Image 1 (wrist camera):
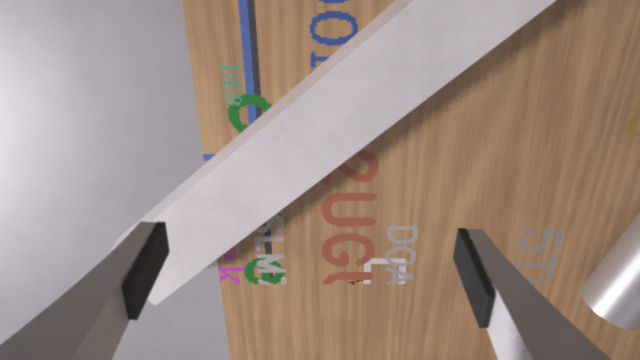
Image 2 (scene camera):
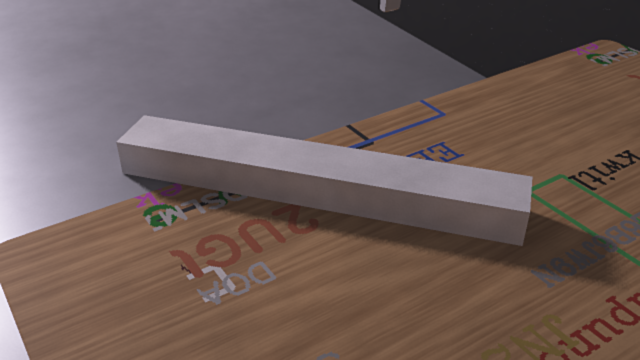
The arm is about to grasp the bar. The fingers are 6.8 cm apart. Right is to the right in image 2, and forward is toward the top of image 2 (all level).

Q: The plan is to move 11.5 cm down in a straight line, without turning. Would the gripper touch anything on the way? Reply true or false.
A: true
